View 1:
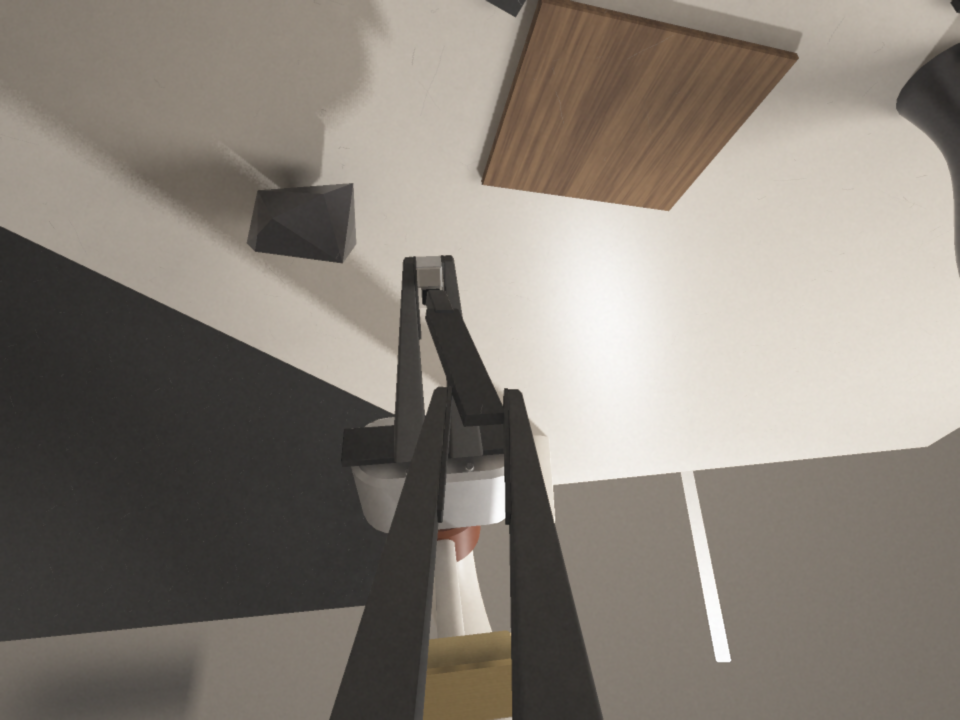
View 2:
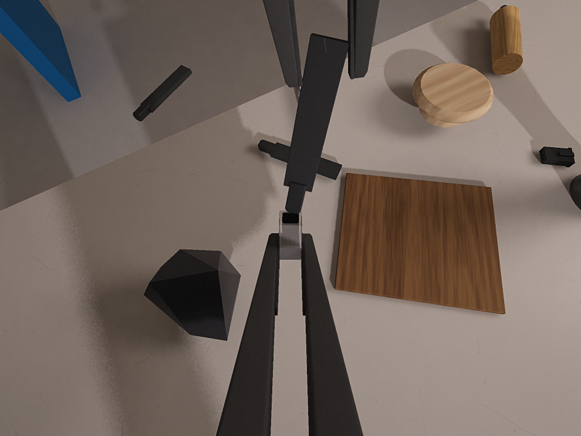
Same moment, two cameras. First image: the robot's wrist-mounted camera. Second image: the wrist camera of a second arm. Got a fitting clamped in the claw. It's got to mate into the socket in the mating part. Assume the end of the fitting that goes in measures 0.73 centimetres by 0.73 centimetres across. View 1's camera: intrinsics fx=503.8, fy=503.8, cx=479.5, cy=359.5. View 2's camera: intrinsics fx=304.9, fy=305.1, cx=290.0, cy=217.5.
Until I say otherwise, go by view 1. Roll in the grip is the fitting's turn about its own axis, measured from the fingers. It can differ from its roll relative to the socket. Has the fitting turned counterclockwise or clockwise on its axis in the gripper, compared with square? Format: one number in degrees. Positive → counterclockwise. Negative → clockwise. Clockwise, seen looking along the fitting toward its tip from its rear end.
-10

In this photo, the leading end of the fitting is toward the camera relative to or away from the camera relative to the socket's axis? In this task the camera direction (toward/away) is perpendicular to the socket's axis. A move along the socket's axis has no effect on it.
Toward

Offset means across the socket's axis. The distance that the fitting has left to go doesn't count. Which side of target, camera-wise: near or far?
Near.

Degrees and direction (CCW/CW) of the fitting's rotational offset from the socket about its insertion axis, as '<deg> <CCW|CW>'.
10 CW

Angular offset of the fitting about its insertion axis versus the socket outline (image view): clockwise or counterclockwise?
clockwise

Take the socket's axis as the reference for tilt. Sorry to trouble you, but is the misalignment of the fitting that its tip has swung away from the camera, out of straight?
Yes

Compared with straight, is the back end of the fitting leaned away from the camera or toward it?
Toward the camera

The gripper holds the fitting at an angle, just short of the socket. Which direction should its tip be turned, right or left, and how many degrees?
Right, 9 degrees

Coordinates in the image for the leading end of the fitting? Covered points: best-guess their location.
(434, 296)

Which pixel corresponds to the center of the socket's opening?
(431, 297)

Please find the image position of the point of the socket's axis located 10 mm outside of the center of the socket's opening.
(432, 311)

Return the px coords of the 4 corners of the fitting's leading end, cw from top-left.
(428, 289), (442, 290), (440, 302), (426, 301)

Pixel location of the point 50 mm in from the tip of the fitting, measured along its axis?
(467, 377)

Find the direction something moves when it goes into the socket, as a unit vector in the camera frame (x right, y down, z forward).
[-0.12, -0.66, 0.74]

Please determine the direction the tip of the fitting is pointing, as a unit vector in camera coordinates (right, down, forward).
[-0.28, -0.61, 0.74]

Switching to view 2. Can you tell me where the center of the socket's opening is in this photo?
(290, 217)

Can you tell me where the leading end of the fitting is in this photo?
(293, 209)

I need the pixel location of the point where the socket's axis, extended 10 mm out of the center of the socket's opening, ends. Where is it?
(290, 200)

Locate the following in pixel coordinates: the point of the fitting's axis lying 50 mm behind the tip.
(317, 99)

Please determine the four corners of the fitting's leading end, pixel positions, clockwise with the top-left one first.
(288, 204), (300, 207), (298, 214), (286, 211)

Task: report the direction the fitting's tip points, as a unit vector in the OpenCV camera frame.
[-0.16, 0.77, 0.62]

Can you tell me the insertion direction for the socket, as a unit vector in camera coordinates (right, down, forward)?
[0.00, 0.75, 0.66]

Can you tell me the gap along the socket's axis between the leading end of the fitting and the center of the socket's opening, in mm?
2.9 mm

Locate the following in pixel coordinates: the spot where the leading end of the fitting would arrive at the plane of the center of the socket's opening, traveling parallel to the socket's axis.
(293, 214)

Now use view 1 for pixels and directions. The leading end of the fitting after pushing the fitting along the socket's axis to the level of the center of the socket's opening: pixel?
(434, 291)
